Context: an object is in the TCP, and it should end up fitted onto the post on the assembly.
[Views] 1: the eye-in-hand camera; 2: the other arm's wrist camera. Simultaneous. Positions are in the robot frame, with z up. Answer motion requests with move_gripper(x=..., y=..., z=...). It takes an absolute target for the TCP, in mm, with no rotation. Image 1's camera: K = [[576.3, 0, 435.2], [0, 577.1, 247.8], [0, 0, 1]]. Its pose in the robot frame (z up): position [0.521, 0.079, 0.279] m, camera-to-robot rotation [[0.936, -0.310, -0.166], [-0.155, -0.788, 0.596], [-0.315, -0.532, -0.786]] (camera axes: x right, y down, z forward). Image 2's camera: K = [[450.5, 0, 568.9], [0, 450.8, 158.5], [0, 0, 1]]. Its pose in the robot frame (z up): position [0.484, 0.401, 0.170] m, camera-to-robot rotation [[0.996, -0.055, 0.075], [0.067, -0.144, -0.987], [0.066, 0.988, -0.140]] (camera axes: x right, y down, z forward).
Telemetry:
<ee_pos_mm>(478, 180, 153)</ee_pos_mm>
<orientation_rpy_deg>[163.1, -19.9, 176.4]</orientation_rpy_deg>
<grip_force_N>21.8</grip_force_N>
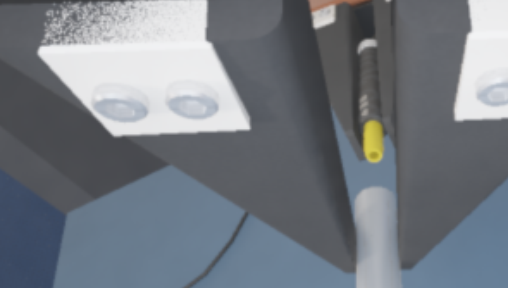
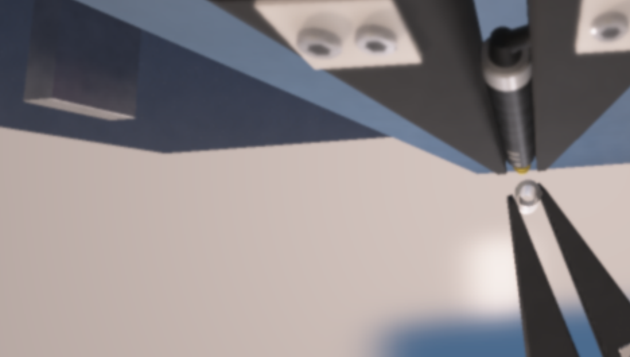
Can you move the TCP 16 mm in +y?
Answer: move_gripper(x=478, y=196, z=153)
